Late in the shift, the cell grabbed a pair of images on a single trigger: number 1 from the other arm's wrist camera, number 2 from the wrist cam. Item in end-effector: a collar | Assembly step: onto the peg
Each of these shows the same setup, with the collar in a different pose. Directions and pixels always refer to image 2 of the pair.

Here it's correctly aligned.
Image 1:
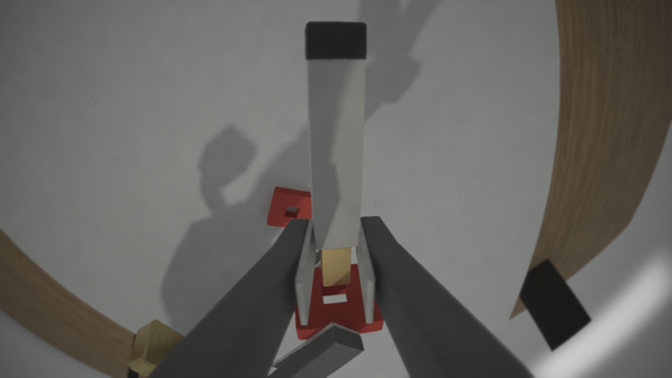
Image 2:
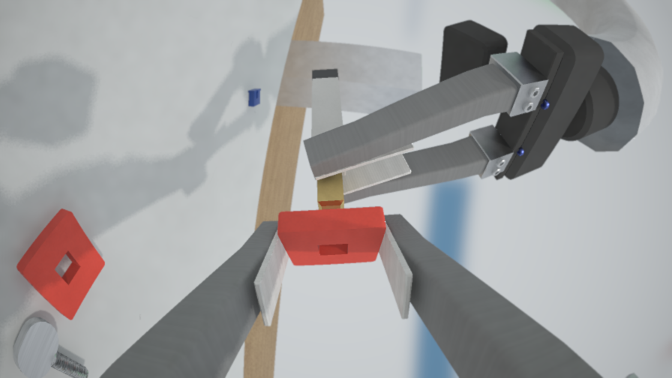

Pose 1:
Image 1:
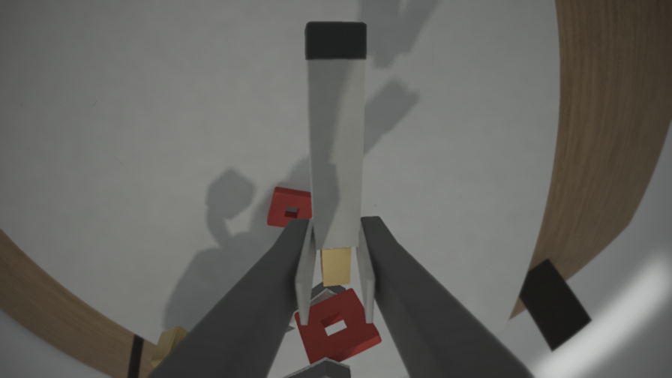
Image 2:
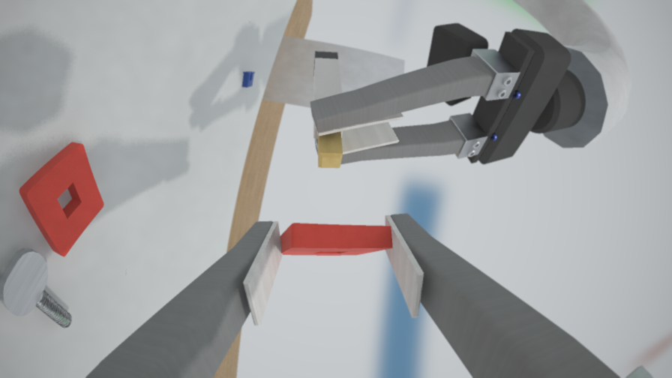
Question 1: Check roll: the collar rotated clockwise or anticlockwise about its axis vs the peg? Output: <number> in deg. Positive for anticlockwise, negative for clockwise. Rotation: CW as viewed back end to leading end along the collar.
-12
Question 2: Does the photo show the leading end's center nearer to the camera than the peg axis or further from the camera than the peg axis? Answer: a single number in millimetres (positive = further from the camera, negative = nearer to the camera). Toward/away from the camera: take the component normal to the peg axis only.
-1.1
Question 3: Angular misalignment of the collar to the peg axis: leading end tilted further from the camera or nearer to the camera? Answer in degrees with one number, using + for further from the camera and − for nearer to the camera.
-16
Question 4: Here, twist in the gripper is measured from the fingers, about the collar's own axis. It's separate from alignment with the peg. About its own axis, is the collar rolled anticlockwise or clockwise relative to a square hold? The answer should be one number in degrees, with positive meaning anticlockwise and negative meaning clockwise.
-19
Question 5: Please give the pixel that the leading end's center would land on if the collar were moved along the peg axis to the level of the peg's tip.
x=327, y=161
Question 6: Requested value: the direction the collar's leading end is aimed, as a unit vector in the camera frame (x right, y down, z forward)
[-0.02, -0.95, 0.30]

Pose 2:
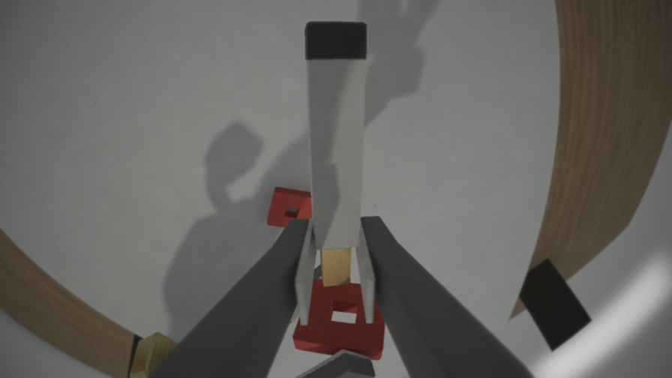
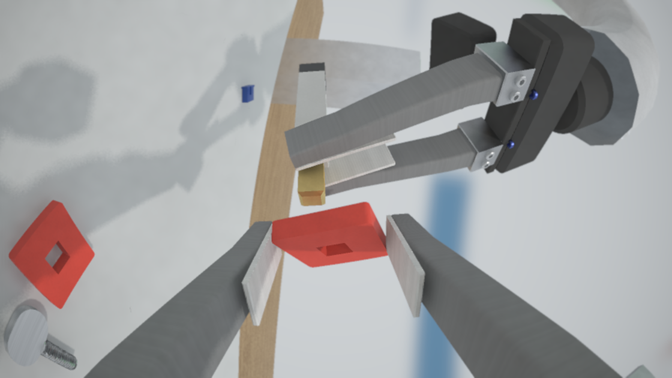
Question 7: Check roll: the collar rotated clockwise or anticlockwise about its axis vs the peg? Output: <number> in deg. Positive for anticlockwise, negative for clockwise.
18
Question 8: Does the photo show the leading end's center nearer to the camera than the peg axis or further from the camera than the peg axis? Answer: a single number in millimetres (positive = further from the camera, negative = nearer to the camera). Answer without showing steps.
1.8
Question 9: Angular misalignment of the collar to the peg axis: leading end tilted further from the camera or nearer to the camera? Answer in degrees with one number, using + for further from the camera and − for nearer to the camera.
-1
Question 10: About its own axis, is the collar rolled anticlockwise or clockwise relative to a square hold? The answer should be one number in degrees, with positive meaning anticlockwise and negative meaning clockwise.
18
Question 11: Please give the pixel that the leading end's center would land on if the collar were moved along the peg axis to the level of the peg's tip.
x=332, y=203
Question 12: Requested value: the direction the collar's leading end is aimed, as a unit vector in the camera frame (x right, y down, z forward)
[-0.05, -0.84, 0.54]

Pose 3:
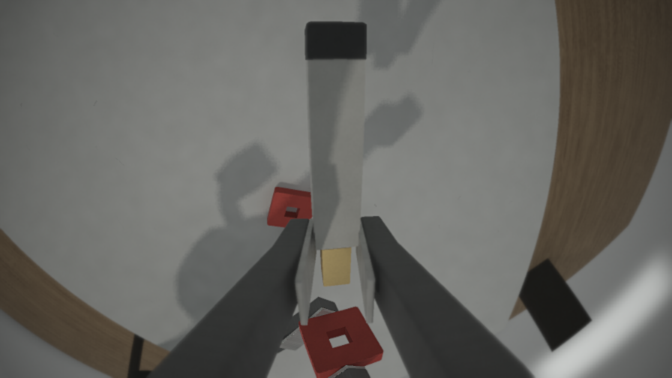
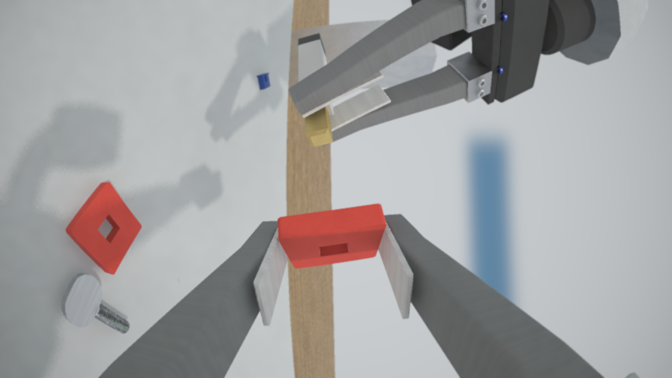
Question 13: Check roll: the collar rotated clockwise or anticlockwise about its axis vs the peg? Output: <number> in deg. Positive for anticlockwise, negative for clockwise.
-12
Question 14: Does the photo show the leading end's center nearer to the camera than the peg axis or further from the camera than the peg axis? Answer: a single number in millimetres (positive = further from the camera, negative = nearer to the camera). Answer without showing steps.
1.5
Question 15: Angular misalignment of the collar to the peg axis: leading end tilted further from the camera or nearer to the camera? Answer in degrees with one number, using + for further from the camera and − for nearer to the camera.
1
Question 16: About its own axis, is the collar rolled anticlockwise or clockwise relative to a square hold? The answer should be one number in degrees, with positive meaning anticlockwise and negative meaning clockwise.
0
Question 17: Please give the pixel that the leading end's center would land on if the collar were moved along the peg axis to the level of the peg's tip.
x=322, y=142
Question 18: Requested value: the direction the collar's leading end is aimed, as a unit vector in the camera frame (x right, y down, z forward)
[-0.15, -0.84, 0.53]
